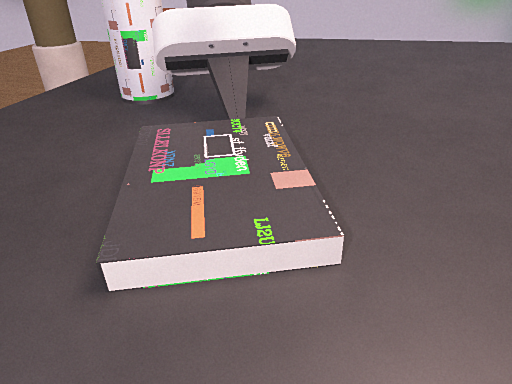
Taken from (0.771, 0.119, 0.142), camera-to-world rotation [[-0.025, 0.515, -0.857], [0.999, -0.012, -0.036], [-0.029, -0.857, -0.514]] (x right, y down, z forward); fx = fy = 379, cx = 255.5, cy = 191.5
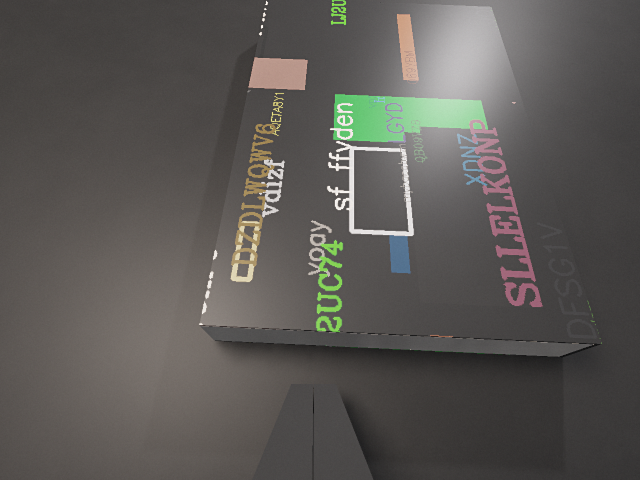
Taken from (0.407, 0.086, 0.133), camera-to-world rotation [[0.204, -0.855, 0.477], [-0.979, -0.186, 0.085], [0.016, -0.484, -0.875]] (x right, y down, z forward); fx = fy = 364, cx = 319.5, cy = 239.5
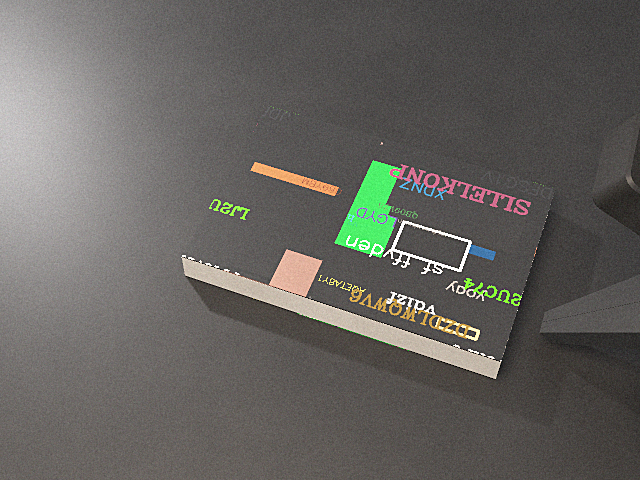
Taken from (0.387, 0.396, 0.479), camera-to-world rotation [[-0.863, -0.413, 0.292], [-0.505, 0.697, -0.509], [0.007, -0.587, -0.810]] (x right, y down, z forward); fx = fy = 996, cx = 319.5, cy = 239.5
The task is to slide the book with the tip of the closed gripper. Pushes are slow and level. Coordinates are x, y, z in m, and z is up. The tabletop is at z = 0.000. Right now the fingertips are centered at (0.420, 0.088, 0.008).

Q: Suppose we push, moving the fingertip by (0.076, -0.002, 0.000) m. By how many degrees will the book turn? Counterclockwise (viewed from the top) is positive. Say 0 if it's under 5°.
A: 0

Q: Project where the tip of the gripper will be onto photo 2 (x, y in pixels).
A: (357, 201)

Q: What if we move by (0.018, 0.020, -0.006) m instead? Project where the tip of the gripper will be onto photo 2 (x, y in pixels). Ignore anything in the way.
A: (270, 332)

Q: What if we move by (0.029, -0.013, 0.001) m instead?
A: (368, 316)

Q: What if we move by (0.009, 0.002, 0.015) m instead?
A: (314, 355)
